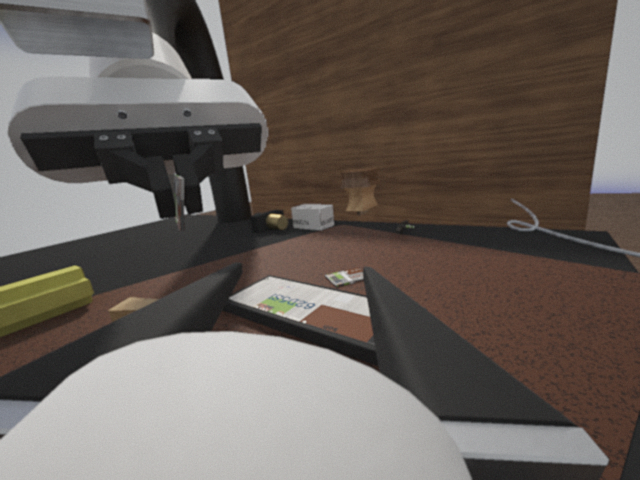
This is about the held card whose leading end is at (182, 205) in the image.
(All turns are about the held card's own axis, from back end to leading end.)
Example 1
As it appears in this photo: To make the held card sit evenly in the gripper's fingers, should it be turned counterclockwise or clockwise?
Counterclockwise
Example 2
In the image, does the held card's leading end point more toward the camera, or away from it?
Toward
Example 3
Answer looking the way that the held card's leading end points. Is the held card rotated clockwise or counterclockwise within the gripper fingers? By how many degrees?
11 degrees counterclockwise
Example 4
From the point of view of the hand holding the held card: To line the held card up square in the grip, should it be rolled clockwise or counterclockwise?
Clockwise
